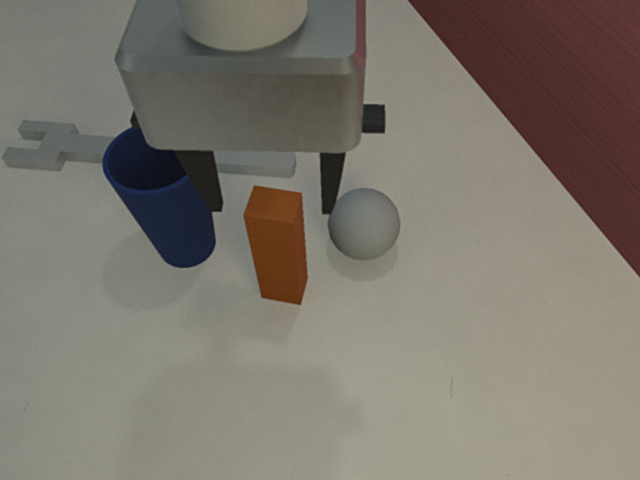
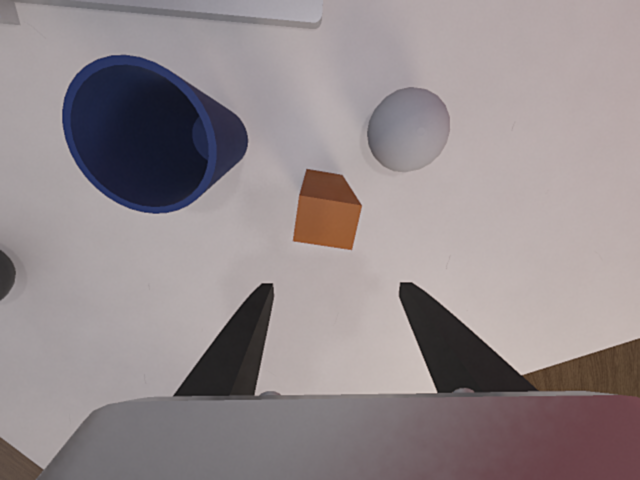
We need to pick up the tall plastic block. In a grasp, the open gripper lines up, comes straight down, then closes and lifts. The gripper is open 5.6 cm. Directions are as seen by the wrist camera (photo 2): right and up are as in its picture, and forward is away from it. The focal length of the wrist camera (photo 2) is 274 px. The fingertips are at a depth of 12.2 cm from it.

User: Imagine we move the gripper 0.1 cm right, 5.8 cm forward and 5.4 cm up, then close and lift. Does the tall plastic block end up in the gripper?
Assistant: Yes.
